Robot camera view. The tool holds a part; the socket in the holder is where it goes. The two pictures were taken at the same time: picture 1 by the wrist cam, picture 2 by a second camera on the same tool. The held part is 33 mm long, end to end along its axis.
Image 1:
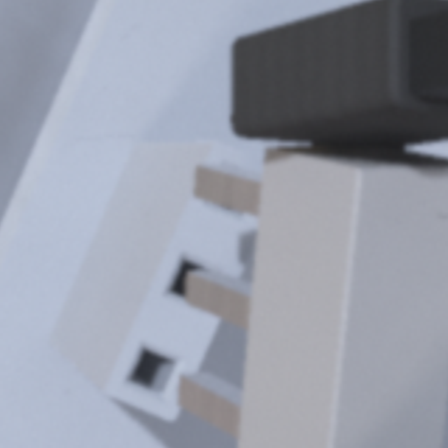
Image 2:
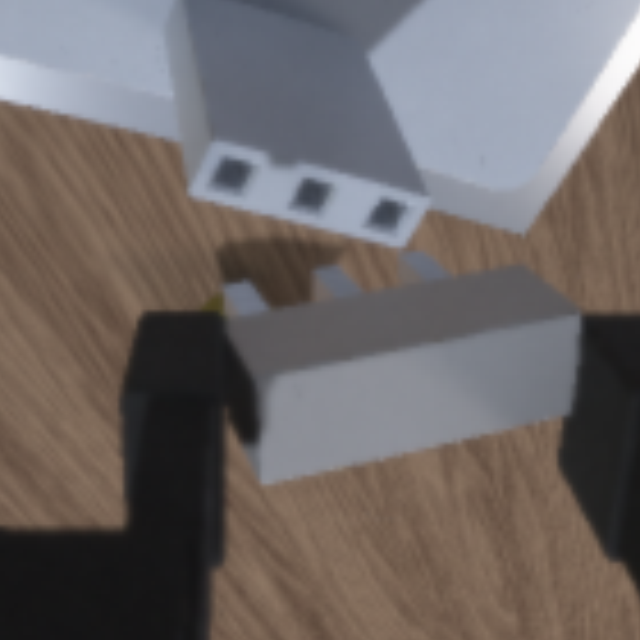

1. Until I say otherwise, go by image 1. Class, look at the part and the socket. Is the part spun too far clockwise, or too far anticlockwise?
anticlockwise

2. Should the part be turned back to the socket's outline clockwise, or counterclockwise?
clockwise

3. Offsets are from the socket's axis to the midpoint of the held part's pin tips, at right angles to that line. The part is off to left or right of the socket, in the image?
Left

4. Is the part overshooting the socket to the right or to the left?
left

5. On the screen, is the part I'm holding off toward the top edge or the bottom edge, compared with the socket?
top

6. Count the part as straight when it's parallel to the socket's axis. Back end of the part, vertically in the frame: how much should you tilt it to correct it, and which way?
7.9°, up

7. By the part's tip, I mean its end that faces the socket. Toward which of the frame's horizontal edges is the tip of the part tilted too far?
Toward the top edge

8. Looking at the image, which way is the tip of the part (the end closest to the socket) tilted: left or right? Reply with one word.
left

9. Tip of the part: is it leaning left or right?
Left.
